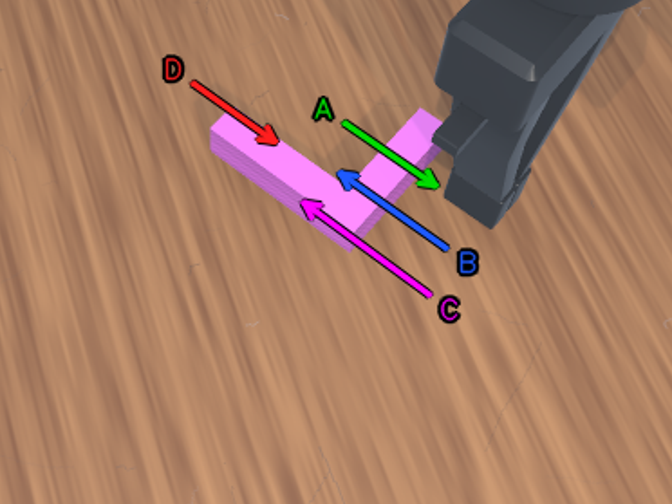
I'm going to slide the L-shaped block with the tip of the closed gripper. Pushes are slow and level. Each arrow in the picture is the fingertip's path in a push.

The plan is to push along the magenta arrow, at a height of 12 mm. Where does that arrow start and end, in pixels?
From (429, 294) to (304, 202)

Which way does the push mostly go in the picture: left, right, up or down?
left

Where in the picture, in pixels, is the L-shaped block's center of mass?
(332, 174)

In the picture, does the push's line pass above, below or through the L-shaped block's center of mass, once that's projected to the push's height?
Below it

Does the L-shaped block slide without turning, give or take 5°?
No
